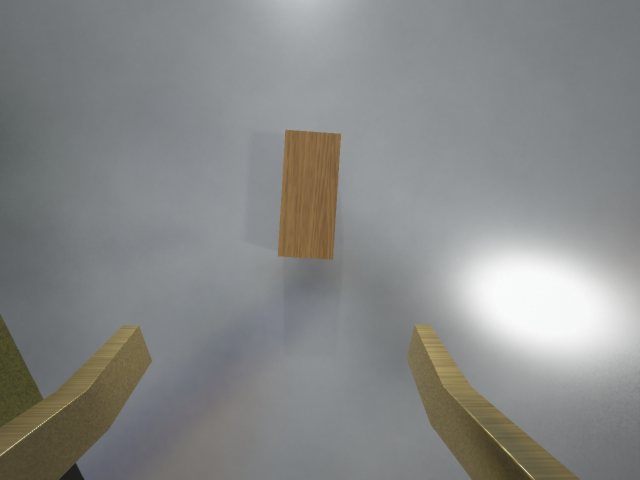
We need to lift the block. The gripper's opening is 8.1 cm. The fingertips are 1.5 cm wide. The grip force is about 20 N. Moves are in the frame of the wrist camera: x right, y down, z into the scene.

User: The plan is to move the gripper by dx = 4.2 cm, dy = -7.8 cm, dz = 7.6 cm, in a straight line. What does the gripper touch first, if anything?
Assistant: Nothing

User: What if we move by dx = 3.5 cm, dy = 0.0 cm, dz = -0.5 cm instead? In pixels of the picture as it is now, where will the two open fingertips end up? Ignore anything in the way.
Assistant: (256, 350) and (535, 349)
